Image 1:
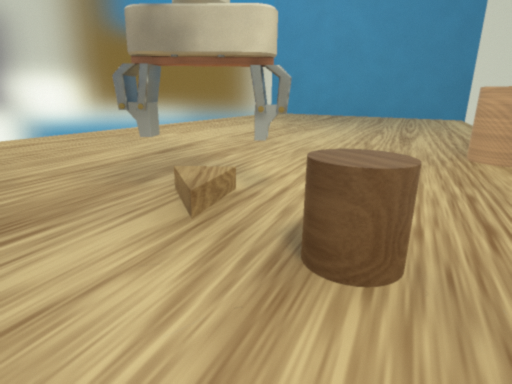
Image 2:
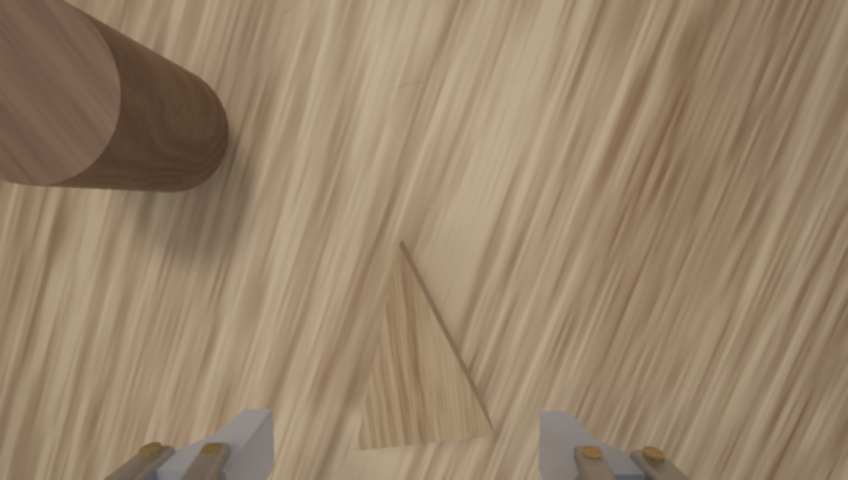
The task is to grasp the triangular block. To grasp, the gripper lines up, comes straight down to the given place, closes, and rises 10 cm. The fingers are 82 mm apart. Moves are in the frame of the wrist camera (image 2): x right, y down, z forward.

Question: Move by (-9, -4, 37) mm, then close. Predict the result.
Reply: It's held firmly, and lifts cleanly.
